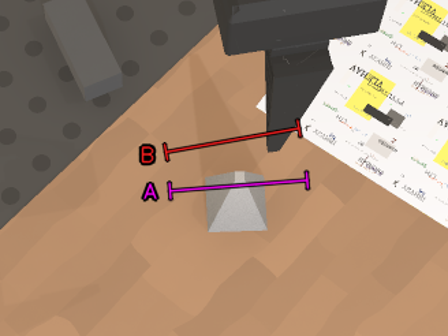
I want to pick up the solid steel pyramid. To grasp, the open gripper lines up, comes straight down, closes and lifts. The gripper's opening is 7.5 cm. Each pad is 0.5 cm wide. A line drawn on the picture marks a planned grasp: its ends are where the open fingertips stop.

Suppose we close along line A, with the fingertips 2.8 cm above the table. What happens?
It's held firmly, and lifts cleanly.
